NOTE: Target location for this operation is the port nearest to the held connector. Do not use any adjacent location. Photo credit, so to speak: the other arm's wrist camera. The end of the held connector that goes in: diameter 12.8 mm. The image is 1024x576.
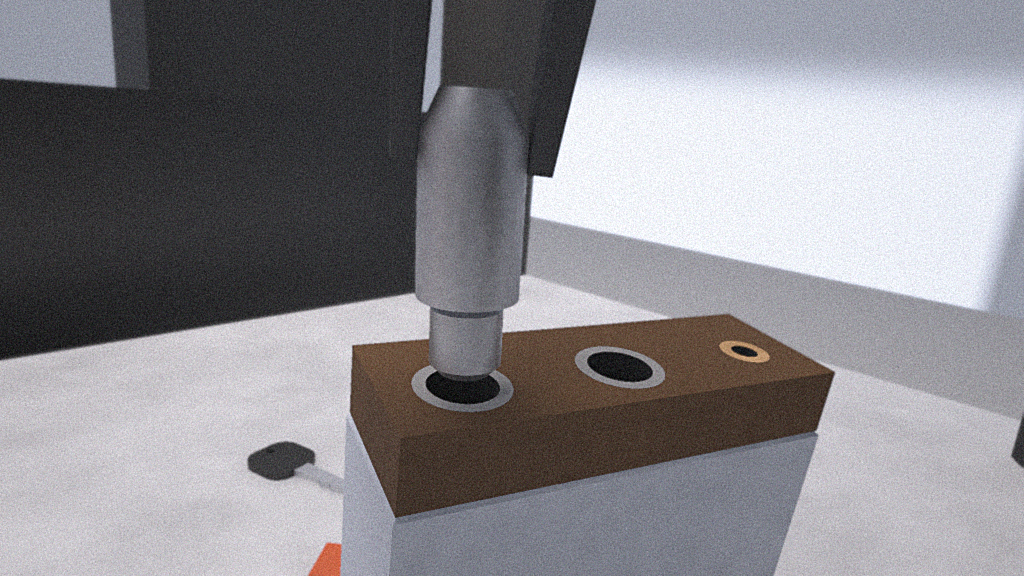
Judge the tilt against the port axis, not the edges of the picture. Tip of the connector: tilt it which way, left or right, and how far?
3° to the left
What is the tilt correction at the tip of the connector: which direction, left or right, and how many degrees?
Left, 3°
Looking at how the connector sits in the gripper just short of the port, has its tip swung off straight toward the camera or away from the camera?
Its tip has swung 4° toward the camera.
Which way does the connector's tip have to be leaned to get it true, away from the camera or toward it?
Away
